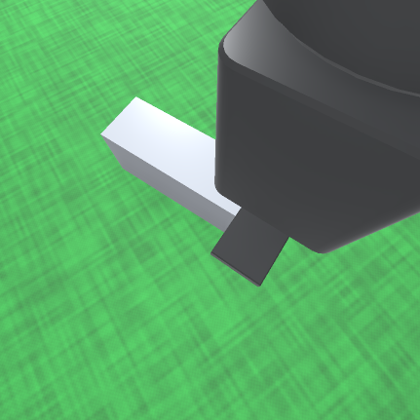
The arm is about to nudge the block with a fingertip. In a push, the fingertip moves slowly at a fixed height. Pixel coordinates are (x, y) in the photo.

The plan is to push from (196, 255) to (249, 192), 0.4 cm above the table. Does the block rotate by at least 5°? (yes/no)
yes
